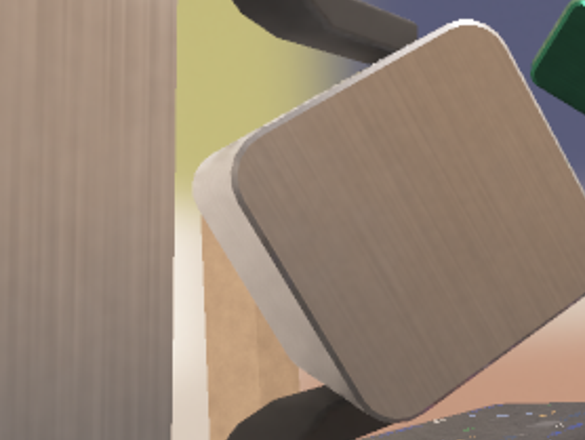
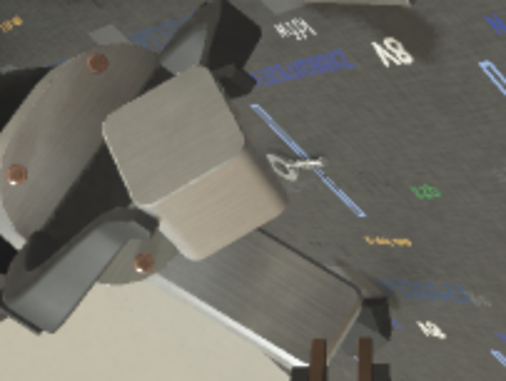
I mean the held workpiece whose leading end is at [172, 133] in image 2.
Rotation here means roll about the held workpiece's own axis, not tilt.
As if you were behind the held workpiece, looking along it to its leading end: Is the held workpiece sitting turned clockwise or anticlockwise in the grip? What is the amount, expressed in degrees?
31° anticlockwise

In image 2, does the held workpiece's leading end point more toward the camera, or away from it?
Toward

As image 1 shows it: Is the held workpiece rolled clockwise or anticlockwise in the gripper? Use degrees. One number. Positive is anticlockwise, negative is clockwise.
31
